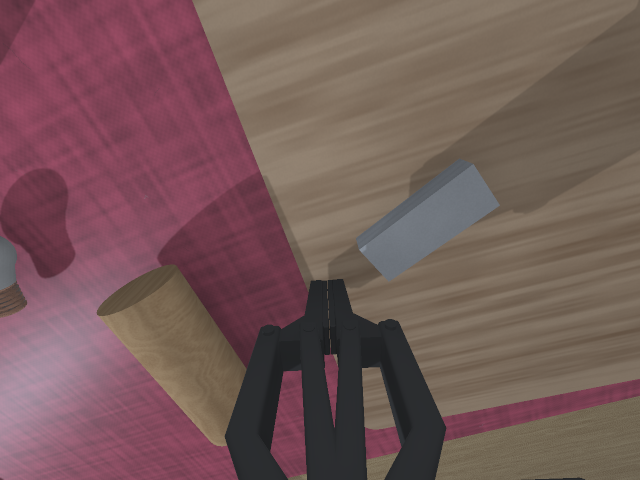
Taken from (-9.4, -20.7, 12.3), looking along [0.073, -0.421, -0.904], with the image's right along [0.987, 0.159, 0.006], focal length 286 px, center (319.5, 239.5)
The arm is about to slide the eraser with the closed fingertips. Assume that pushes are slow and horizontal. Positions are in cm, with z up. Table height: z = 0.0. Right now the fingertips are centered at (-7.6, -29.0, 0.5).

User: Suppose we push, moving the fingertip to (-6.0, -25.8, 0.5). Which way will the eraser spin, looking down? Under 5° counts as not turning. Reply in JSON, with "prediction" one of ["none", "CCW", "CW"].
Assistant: {"prediction": "CW"}

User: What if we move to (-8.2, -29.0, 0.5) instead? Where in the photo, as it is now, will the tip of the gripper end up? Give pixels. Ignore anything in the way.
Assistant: (315, 291)

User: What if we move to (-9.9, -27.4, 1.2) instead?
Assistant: (283, 267)

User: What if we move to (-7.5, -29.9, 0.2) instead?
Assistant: (326, 304)
